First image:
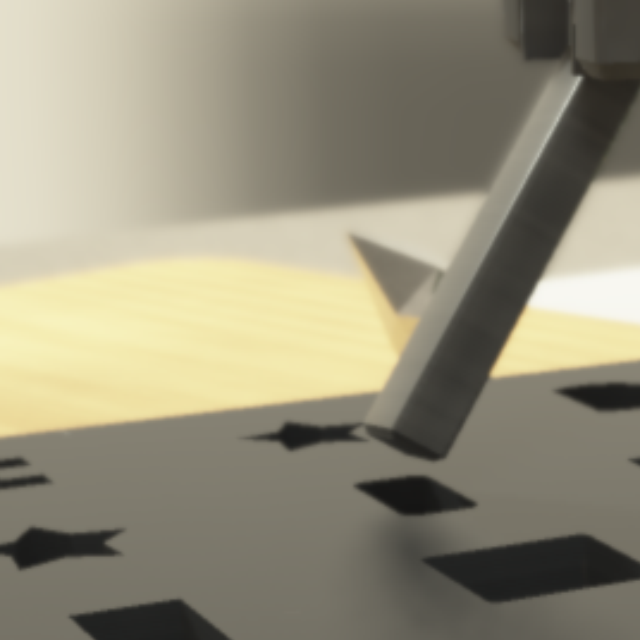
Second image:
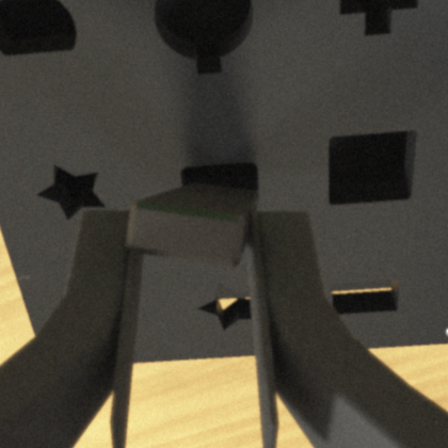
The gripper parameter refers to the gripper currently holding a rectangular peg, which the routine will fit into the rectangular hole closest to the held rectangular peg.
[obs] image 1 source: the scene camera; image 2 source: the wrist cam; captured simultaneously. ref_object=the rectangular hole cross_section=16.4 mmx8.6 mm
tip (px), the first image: (399, 447)
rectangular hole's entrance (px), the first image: (414, 495)
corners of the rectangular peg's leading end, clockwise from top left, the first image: (366, 434), (393, 440), (433, 462), (405, 455)
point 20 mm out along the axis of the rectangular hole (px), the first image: (407, 306)
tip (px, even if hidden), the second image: (223, 202)
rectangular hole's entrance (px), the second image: (220, 180)
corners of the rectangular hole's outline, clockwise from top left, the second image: (179, 167), (257, 161), (259, 193), (183, 199)
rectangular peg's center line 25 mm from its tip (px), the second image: (212, 211)
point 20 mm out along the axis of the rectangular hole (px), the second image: (222, 242)
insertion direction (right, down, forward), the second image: [0.01, -0.56, 0.83]
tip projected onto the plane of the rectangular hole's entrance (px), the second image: (222, 186)
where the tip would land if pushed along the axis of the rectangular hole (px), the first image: (401, 498)
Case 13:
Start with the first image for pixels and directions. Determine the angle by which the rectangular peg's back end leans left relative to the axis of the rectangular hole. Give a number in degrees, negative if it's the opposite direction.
-30
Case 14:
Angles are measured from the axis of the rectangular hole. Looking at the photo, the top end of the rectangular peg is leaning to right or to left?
right
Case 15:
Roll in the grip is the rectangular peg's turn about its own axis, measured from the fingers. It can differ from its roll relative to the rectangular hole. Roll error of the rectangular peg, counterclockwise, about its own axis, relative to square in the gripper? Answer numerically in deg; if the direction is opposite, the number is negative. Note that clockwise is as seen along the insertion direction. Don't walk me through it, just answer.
-7
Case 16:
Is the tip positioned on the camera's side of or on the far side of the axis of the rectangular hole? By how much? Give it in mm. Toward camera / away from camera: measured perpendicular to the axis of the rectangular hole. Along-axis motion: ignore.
1.0 mm to the camera's side
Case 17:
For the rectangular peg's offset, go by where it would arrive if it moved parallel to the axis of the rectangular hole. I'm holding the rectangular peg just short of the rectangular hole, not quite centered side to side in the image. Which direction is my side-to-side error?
Leftward.
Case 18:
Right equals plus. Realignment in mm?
1.4 mm
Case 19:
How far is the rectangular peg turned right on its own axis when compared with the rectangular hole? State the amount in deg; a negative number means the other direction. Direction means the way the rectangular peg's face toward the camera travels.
-11
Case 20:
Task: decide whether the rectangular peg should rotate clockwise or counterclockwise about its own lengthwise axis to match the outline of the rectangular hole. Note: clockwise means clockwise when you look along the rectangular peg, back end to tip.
counterclockwise
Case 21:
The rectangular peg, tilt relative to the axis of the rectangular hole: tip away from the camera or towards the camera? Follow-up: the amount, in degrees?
17° towards
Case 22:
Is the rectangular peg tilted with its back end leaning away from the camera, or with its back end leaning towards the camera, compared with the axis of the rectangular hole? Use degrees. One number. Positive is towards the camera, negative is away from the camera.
-17
